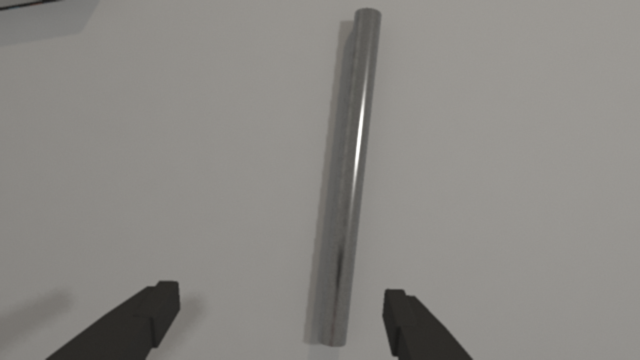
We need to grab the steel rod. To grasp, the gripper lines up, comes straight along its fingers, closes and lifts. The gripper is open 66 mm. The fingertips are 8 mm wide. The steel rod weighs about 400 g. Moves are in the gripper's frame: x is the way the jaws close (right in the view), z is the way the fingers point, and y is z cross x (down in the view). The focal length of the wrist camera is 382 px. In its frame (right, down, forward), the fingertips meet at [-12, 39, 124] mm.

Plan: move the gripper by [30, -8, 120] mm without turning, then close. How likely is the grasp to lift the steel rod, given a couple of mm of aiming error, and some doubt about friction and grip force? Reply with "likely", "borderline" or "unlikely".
borderline

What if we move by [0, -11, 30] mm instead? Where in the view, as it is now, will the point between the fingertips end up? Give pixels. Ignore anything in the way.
[289, 230]

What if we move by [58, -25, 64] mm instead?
[419, 178]

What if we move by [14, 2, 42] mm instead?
[323, 247]

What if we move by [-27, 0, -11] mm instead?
[186, 316]

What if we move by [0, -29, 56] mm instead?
[295, 169]

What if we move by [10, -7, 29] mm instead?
[314, 242]

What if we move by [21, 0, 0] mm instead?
[347, 301]
